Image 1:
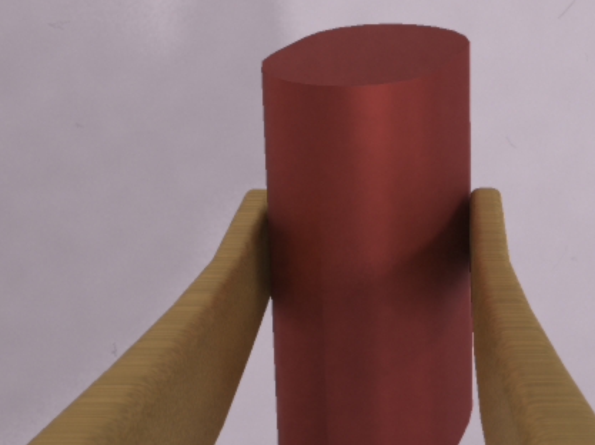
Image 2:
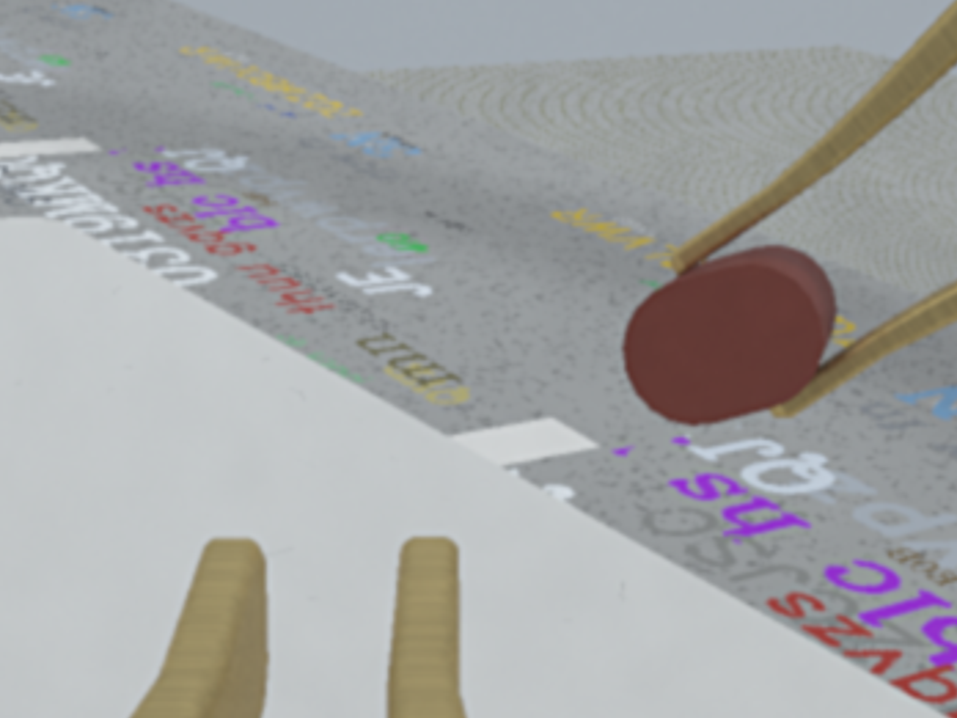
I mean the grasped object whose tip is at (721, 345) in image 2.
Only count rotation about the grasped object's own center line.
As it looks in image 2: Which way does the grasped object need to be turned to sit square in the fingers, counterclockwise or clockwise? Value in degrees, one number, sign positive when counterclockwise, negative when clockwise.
18
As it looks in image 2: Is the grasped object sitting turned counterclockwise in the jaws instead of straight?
No
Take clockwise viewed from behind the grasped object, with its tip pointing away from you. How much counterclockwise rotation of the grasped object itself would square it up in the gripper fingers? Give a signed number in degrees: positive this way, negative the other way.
-18
